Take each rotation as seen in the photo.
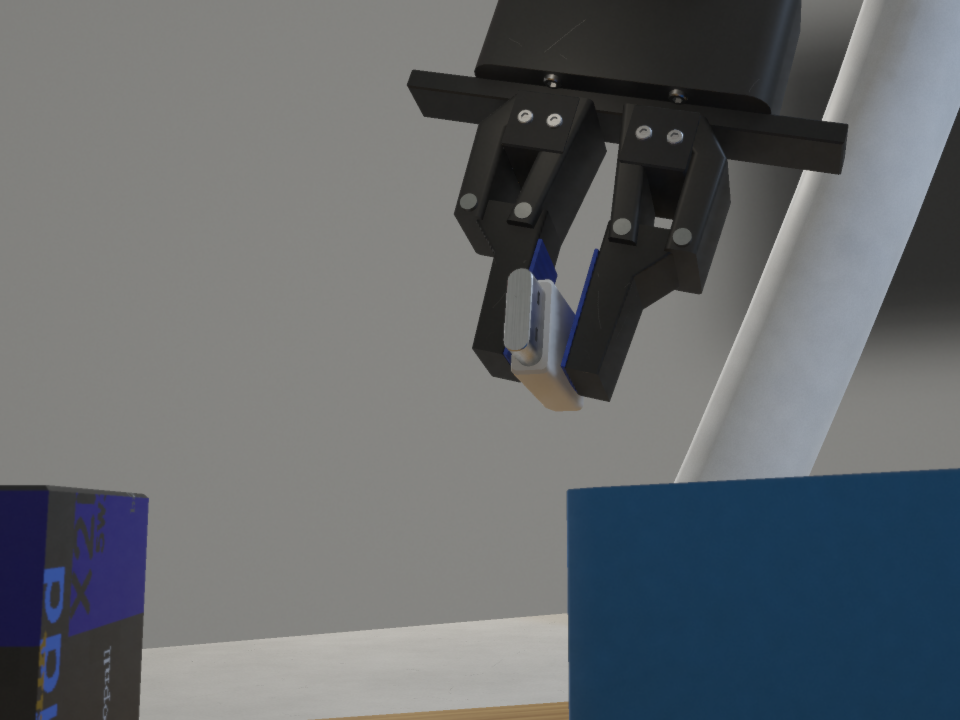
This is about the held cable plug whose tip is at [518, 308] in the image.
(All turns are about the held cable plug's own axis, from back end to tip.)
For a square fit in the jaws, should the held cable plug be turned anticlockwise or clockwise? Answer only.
clockwise
